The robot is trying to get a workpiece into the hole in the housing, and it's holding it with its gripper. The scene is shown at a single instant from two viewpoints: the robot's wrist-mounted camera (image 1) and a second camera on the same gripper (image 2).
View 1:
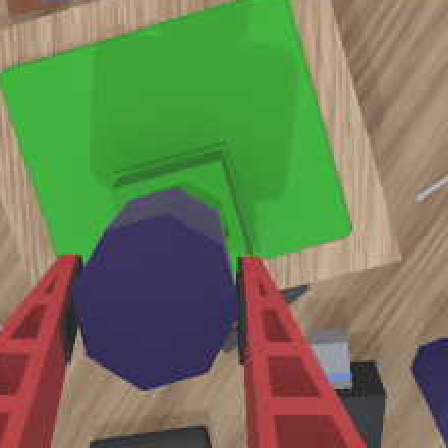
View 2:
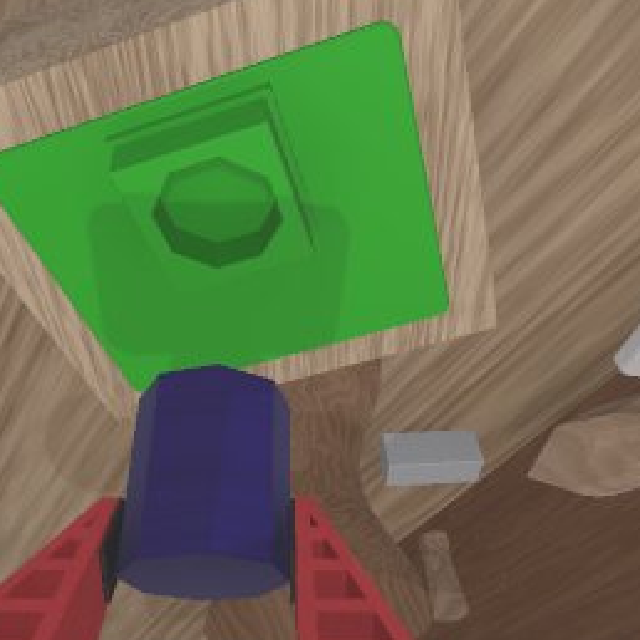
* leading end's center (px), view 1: [167, 251]
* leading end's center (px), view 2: [215, 403]
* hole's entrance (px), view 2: [217, 218]
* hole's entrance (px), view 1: [181, 229]
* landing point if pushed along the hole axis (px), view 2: [217, 266]

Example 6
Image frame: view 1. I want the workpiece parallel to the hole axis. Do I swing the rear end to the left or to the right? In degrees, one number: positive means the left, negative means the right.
1

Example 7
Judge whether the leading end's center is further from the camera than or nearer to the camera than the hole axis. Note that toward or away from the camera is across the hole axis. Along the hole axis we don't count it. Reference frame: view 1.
nearer

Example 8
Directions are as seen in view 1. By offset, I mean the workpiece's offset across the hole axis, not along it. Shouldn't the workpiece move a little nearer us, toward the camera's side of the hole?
No
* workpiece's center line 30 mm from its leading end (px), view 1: [159, 285]
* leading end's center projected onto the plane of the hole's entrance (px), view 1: [185, 186]

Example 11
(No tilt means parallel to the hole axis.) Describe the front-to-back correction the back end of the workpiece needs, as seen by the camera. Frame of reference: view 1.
Leaning away from the camera
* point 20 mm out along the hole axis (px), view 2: [216, 263]
